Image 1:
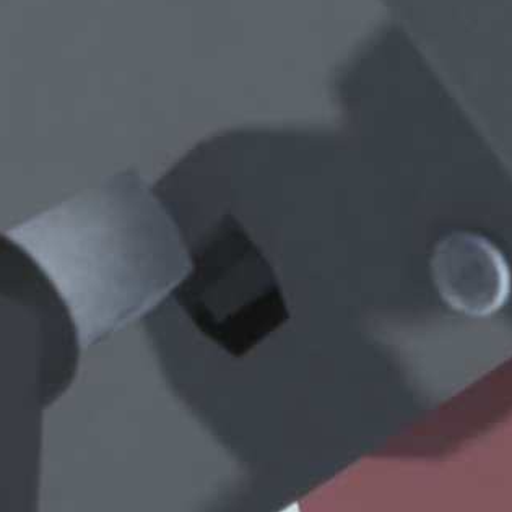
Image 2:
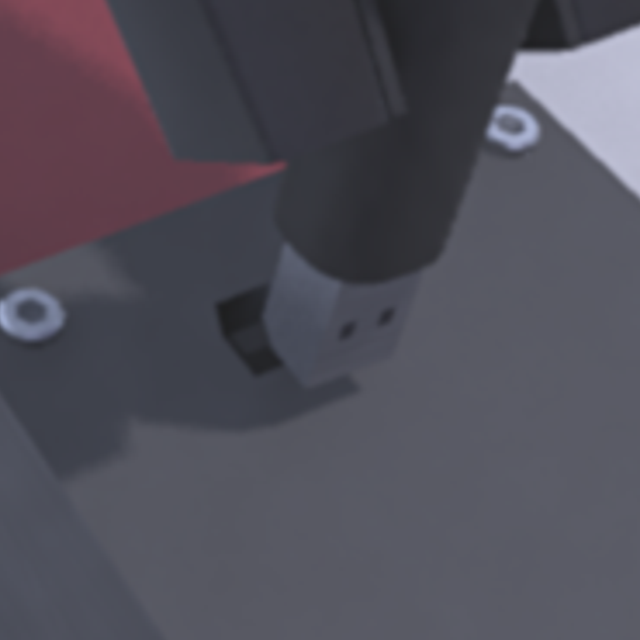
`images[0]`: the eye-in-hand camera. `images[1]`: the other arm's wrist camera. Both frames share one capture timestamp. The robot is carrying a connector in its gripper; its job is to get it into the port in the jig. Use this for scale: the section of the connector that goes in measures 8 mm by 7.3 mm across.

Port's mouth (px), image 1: (228, 291)
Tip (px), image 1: (139, 242)
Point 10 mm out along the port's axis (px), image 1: (135, 349)
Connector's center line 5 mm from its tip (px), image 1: (87, 272)
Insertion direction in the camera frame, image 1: [0.54, -0.42, 0.73]
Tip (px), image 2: (320, 341)
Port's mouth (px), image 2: (272, 324)
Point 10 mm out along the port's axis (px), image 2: (289, 238)
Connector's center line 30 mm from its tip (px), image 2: (420, 37)
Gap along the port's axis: 4.1 mm
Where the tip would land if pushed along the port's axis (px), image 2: (312, 375)
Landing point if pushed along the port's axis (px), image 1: (178, 221)
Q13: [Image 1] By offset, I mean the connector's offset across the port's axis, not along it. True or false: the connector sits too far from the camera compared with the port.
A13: True
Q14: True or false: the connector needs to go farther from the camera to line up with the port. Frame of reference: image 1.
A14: False
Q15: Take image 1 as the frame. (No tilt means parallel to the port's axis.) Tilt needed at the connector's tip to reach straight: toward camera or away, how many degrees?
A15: Away, 5°
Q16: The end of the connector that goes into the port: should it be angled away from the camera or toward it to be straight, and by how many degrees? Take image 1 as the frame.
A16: Away from the camera, 5°
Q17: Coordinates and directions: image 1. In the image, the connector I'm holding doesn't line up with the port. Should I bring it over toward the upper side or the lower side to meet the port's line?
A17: lower
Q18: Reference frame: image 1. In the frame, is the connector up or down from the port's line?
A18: It's up from the line in the frame.
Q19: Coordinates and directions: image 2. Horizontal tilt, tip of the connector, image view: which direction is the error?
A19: Left
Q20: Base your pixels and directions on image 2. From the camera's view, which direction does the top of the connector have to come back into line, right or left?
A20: Left
